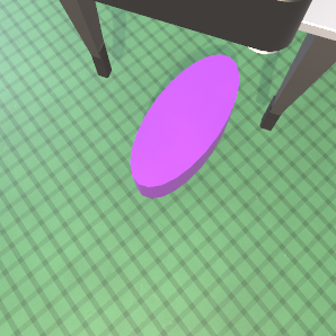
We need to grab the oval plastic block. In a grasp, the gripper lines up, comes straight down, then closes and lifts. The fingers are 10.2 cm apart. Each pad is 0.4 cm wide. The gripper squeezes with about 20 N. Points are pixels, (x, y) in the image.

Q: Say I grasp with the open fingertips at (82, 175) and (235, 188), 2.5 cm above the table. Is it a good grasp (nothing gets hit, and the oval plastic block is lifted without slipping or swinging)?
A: No.
